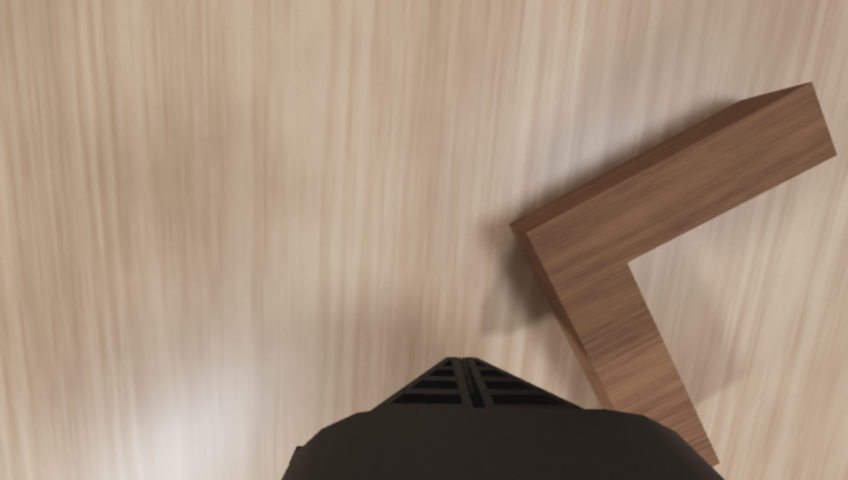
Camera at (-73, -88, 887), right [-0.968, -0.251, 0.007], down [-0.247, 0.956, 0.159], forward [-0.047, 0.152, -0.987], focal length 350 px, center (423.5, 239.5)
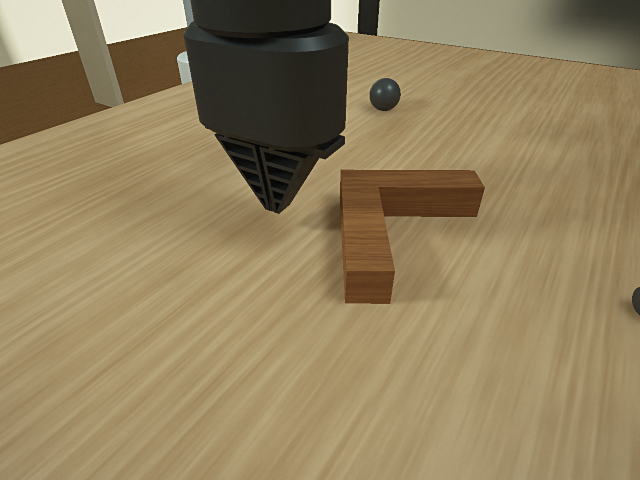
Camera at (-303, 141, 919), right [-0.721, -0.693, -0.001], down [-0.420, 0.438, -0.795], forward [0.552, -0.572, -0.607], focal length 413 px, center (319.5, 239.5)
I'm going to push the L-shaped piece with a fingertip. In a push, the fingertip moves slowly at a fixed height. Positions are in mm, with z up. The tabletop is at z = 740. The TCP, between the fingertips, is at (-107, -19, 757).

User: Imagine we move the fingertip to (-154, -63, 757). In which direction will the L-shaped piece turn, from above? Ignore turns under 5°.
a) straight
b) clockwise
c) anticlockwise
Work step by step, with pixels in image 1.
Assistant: The push goes from (461, 373) to (609, 298).
In image 1, it goes mostly right.
The center of mass is at (639, 277). Projected to the push's height, it's at (646, 280).
The push's line passes through the center of mass.
Pushing right, through the center of mass, slides it with almost no turn.
Answer: a

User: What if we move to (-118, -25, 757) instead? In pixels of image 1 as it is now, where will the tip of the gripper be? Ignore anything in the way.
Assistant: (490, 366)

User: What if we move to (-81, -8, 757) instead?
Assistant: (392, 382)
